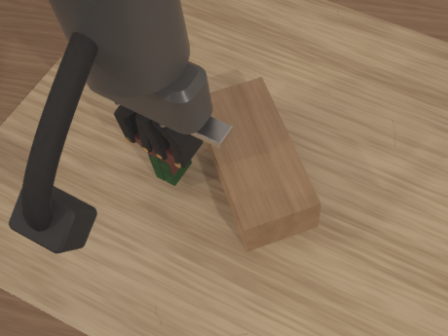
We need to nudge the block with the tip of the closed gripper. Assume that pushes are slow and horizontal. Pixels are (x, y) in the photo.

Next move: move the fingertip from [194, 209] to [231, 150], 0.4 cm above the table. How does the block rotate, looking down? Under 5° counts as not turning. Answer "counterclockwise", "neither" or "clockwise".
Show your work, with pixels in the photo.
In the photo, it goes mostly up.
The center of mass is at [254, 161]. Projected to the push's height, it's at [255, 170].
The push's line passes left of the center of mass.
Pushing up, left of the center of mass, turns it clockwise.
Answer: clockwise
